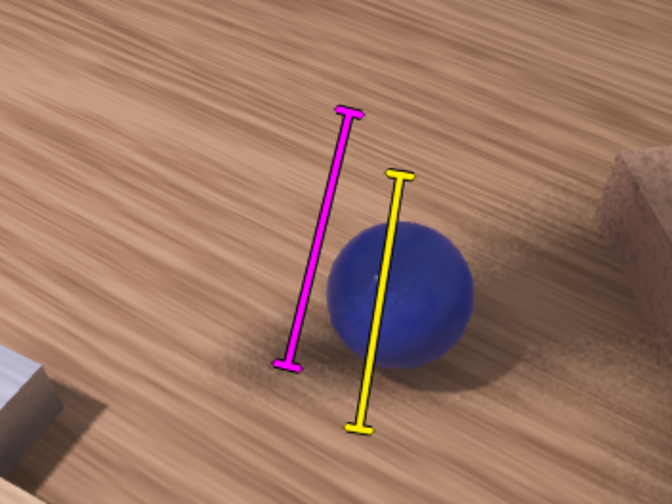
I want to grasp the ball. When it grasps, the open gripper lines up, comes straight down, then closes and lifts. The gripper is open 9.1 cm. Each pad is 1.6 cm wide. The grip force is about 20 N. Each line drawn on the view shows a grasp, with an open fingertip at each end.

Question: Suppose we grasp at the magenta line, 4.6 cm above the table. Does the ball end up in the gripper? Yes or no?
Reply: No
